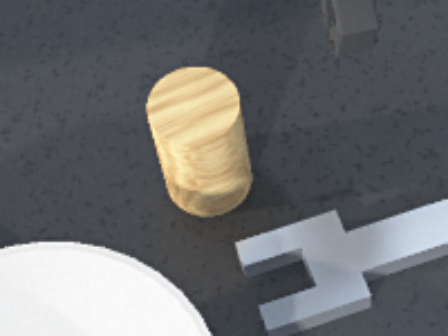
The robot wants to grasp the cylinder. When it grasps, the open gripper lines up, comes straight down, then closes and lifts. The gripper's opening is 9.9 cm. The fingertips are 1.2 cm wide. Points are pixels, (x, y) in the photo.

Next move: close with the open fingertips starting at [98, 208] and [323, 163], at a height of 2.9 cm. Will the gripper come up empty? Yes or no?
Yes
